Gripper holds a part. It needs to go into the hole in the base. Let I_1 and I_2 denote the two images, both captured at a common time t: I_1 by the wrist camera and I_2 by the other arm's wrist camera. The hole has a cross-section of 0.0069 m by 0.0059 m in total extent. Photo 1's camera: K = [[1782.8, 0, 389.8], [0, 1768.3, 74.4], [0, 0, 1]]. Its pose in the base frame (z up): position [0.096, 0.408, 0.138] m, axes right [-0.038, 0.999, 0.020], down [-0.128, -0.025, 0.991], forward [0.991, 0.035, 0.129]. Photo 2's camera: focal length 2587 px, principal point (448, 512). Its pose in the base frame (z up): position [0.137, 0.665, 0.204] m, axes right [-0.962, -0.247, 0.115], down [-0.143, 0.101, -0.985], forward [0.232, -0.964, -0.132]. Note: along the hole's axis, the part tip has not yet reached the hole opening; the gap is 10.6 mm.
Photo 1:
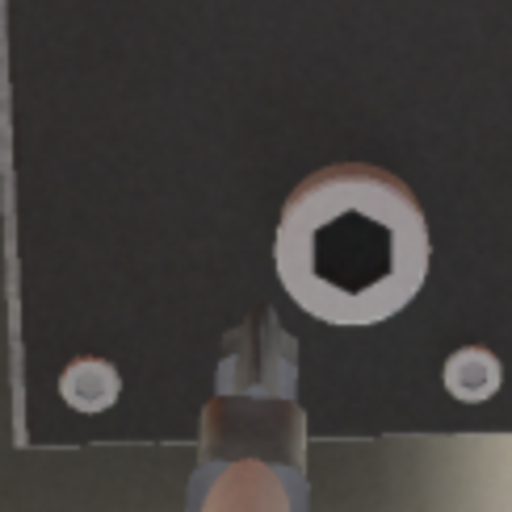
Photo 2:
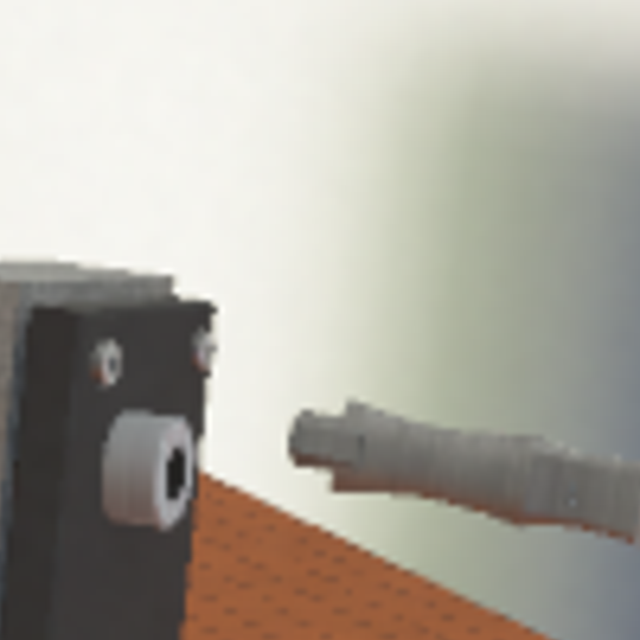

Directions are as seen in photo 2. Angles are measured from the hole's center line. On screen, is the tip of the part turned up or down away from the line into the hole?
up
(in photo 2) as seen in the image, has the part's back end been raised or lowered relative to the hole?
it's been lowered.
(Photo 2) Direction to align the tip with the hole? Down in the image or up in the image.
Down
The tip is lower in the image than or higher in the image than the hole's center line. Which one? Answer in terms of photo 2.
Higher
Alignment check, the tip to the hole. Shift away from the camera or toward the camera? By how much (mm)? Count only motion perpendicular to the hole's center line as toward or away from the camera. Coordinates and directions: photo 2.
Toward, 6.1 mm
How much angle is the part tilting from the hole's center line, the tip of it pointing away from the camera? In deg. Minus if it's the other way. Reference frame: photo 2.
+1.2
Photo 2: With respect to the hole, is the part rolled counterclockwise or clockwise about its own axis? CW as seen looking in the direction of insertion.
Clockwise
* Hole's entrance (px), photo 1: (352, 252)
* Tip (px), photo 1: (258, 356)
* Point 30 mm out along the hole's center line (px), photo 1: (356, 367)
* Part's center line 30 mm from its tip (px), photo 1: (247, 494)
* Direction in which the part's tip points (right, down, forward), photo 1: [-0.05, -0.09, 0.99]
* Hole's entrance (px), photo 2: (176, 473)
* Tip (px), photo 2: (295, 436)
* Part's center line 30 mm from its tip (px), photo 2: (567, 488)
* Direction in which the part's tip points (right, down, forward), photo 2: [-0.95, -0.19, 0.24]
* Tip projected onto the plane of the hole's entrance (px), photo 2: (201, 423)
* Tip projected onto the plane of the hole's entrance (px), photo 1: (264, 317)
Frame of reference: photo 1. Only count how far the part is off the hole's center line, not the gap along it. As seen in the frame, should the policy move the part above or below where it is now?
Above
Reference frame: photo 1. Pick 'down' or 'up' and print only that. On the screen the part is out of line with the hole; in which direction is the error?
down
